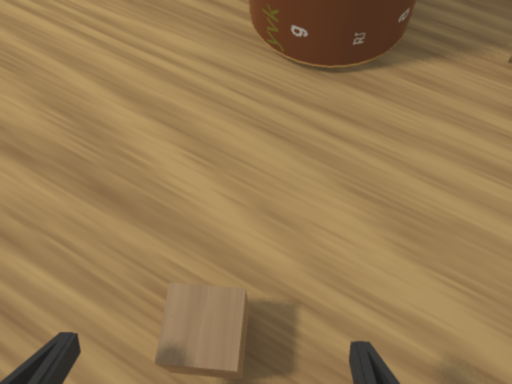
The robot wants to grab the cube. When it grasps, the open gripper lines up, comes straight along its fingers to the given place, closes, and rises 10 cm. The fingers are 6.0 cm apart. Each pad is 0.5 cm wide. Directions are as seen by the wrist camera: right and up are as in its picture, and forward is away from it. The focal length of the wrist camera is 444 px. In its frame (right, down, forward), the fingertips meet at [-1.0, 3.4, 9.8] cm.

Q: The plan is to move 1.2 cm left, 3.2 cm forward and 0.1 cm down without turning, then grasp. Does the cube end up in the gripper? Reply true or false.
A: true

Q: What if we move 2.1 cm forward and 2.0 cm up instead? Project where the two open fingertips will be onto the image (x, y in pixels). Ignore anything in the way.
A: [110, 243] and [332, 248]

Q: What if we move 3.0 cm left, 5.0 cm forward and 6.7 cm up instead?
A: [51, 91] and [228, 93]

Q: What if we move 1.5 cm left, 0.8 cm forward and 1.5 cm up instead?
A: [31, 268] and [280, 274]

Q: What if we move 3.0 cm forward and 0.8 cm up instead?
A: [120, 278] and [327, 283]
